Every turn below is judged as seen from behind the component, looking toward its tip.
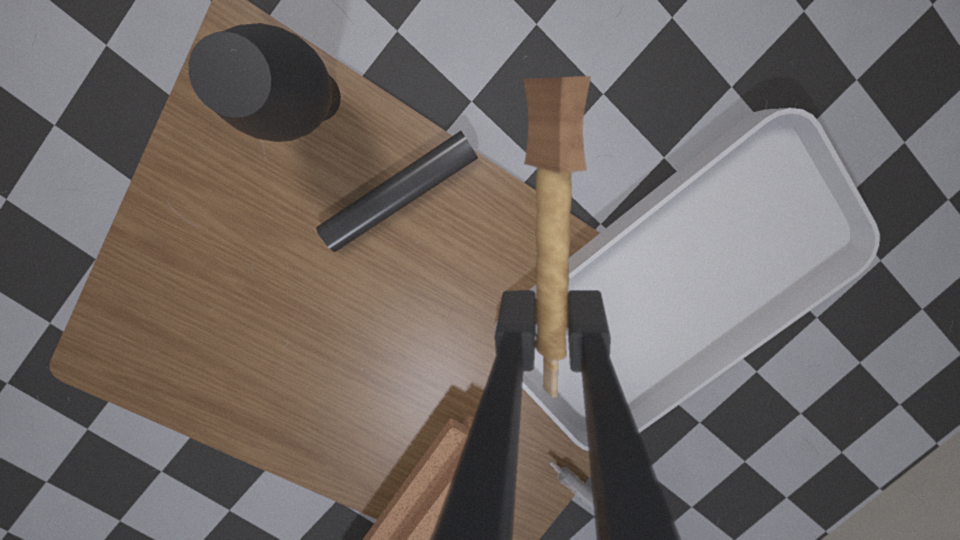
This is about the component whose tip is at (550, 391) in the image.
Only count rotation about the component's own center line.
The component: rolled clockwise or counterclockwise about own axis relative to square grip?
counterclockwise
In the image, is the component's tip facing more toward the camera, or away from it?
away
